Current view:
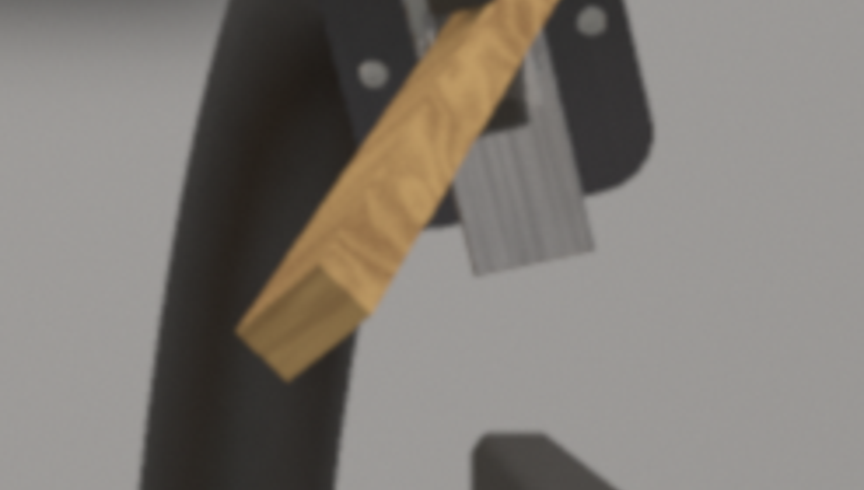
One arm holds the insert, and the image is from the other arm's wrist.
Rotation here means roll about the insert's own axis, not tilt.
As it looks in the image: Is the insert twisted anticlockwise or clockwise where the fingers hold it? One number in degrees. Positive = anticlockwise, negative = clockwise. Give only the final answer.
31
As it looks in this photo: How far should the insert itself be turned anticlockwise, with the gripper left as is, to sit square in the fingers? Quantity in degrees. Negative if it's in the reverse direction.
-31
